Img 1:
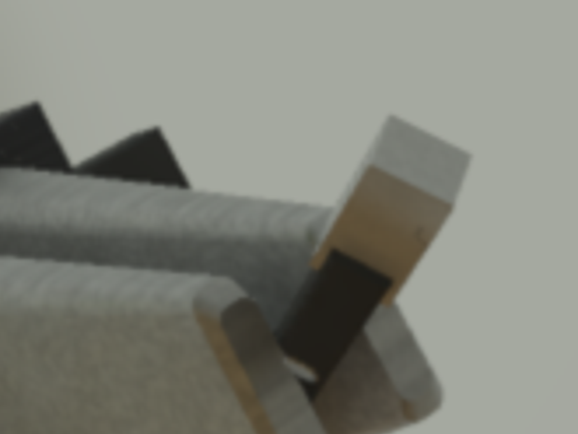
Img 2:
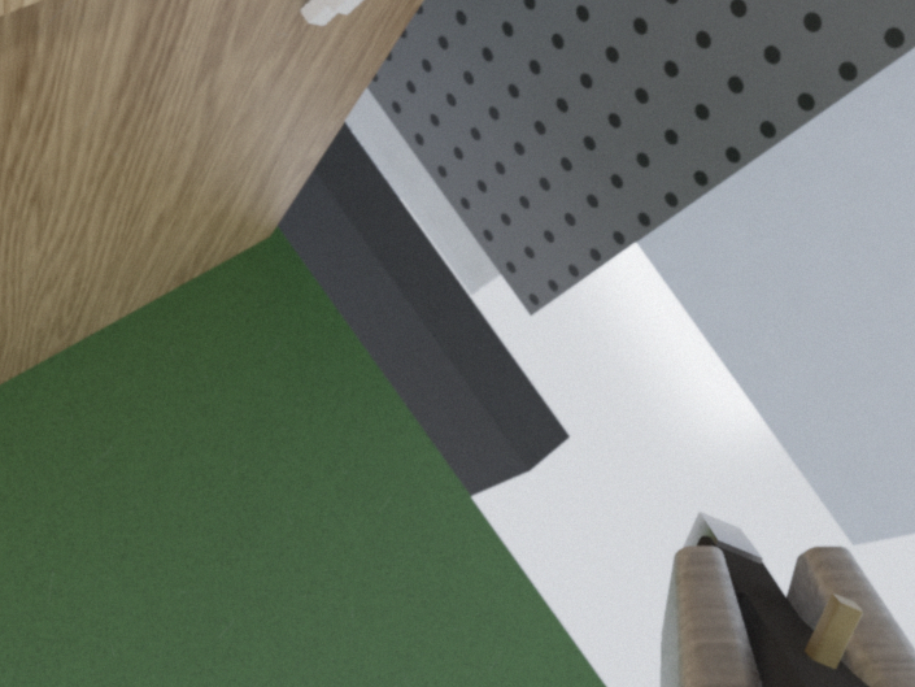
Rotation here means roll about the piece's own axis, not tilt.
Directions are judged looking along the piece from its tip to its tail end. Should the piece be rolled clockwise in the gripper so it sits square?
yes

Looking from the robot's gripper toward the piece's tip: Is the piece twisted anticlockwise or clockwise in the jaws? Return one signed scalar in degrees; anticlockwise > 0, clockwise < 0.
-23

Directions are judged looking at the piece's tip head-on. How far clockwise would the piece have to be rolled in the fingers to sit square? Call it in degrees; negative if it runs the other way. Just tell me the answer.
23
